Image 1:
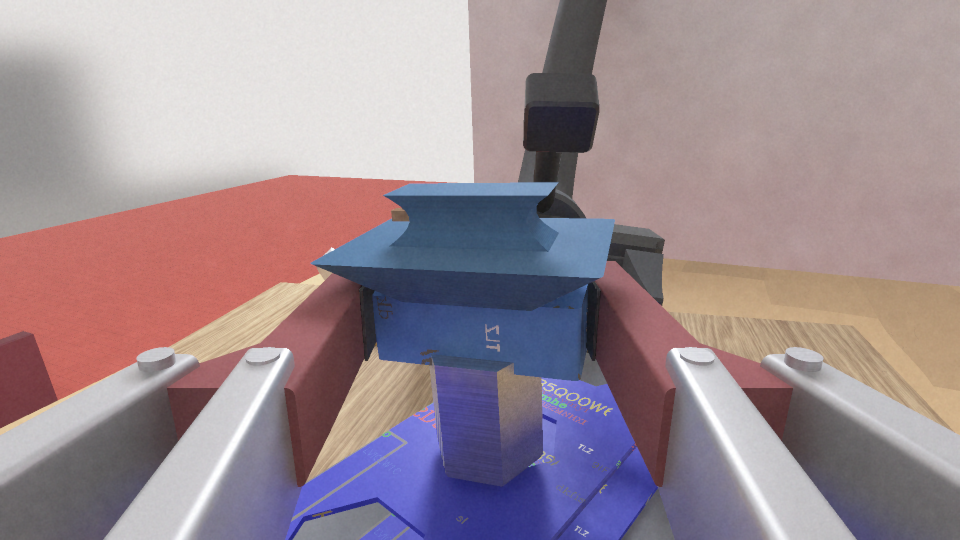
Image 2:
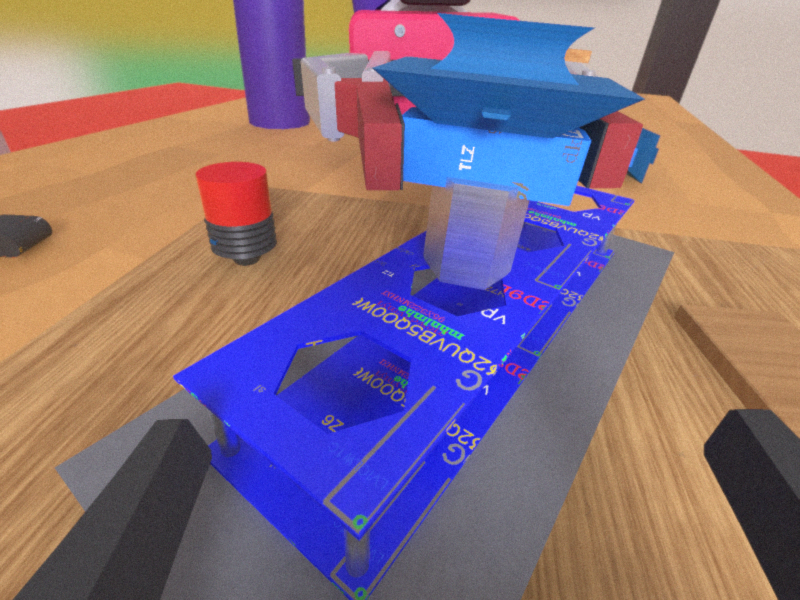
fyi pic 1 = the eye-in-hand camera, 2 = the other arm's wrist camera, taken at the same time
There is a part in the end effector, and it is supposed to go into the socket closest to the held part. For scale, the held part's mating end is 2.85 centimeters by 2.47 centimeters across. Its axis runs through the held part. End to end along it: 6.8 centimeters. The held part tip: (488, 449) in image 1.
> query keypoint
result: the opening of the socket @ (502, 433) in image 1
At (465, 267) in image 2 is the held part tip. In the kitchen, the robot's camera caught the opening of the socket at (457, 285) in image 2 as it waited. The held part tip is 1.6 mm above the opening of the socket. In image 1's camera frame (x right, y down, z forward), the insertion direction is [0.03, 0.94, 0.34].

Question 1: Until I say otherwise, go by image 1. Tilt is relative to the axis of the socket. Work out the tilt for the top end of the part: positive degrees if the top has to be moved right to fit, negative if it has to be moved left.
+2°

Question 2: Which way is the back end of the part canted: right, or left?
It's canted left.

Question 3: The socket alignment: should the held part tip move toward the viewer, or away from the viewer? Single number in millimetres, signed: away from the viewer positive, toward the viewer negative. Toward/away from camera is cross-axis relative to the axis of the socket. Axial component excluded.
+8.3

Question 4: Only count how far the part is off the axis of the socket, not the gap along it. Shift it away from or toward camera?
Away

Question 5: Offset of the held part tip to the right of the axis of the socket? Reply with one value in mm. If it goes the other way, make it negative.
-3.8

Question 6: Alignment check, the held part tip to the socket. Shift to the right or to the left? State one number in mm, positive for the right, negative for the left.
+3.8
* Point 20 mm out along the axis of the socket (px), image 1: (501, 370)
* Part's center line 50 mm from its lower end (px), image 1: (476, 267)
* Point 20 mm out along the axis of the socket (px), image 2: (466, 226)
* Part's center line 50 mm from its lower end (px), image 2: (498, 101)
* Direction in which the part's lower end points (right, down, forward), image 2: [-0.08, 0.82, 0.56]
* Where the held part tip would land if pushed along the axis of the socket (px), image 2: (464, 271)
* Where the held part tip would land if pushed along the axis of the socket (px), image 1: (488, 454)

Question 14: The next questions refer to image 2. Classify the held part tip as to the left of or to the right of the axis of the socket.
Right

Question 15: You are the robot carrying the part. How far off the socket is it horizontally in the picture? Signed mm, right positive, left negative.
+1.5 mm

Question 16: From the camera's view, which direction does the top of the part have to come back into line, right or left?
Left

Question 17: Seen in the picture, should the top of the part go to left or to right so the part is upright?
left
